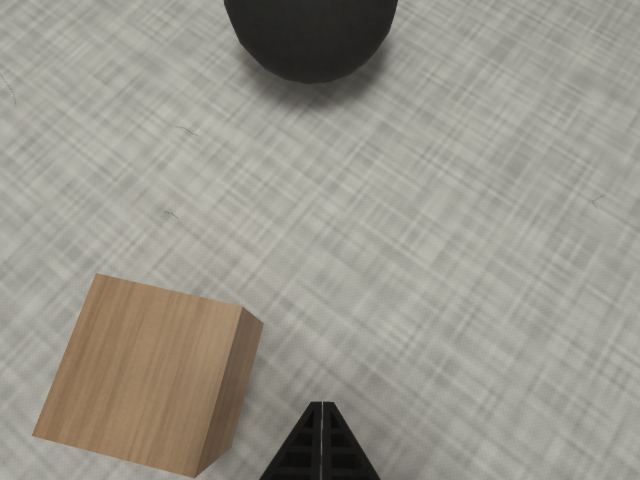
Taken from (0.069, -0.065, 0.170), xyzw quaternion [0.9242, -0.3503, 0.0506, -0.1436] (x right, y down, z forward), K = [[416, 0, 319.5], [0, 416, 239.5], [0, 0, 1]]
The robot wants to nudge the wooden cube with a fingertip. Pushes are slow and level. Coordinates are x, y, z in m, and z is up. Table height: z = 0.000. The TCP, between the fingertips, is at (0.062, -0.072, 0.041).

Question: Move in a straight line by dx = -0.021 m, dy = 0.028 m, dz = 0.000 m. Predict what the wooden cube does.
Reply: It slides along with almost no turn.
